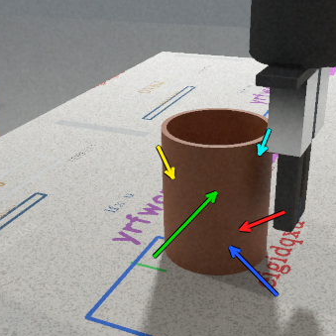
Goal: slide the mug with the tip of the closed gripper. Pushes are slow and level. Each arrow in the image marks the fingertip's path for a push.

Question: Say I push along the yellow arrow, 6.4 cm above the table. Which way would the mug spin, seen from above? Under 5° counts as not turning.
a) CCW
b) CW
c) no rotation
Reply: a
